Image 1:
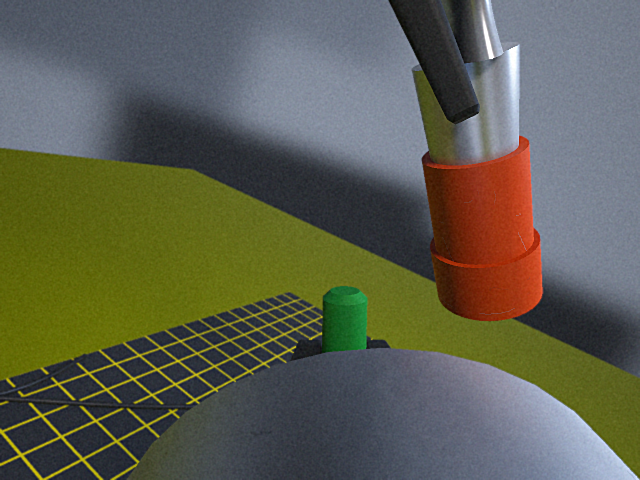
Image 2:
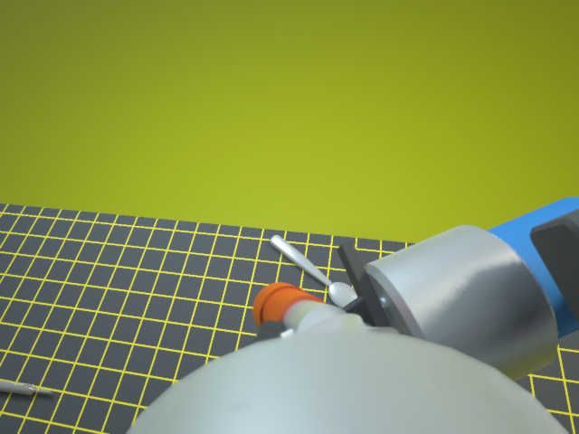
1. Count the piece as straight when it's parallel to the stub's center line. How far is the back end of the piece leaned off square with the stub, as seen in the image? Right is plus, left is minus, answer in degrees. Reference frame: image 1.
-11°

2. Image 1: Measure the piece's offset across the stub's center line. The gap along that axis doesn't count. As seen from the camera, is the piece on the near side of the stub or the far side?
near

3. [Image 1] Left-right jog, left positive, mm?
34 mm

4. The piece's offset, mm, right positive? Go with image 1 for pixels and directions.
34 mm

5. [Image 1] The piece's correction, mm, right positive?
-34 mm

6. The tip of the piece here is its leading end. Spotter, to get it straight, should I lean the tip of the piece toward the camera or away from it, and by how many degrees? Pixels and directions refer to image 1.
Toward the camera, 18°

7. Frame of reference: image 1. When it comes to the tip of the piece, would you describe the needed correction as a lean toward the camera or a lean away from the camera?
Toward

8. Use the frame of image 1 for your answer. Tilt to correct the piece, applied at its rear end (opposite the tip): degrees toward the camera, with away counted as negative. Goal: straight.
-18°
